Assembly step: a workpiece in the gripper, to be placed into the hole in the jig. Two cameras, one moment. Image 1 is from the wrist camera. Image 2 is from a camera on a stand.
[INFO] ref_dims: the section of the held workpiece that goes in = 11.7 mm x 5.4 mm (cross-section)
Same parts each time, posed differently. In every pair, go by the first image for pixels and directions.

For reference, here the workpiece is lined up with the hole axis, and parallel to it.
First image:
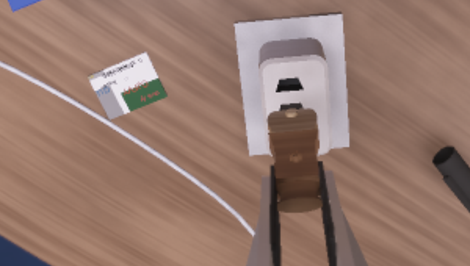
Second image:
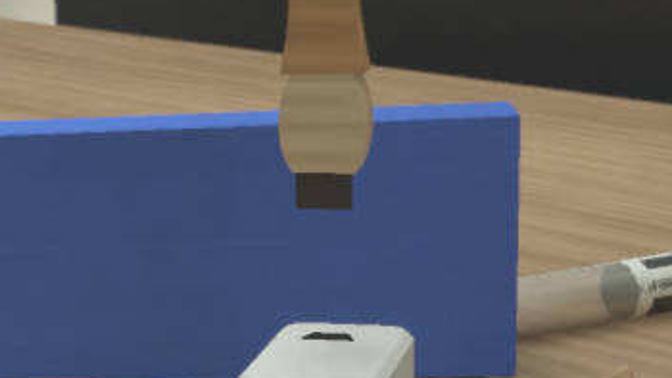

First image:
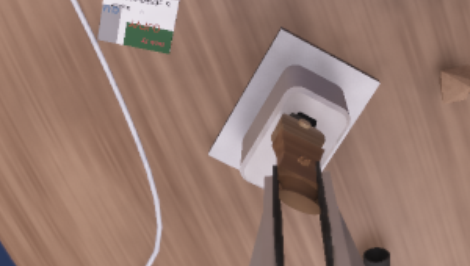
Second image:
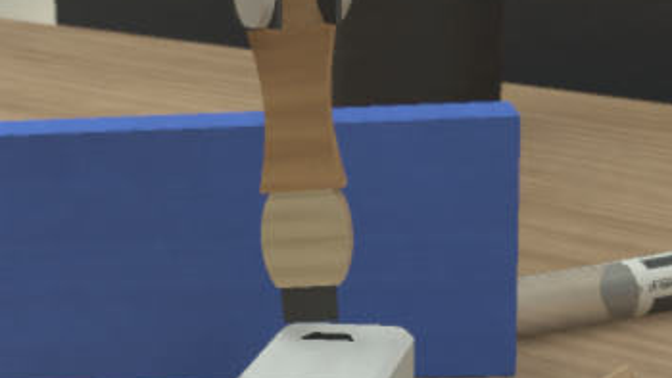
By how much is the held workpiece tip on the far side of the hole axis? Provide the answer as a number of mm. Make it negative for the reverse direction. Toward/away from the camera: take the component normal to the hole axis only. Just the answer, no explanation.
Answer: -1.7
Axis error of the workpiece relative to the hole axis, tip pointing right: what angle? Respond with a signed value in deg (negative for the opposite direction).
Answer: 1.3
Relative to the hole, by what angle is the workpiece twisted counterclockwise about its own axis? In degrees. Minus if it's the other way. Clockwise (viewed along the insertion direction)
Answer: 2.5
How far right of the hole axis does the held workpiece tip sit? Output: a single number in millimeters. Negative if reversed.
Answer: -2.6
